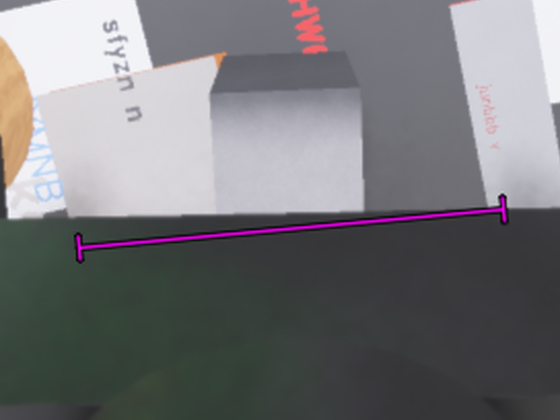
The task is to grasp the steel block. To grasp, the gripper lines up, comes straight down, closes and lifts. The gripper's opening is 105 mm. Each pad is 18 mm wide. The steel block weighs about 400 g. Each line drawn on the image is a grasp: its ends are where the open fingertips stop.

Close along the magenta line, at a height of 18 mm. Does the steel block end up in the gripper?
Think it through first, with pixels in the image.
Open fingertips: [79, 247] and [503, 209]
Way in: clear.
The fingers overlap it by 24 mm from their tips.
Width at the pads: 31 mm
Once gripped, the pads press on it head-on.
Weight: about 400 g
Center of mass: [287, 149], 18 mm horizontally from the middle of where it's gripped
The pads can hold that.
Answer: Yes.
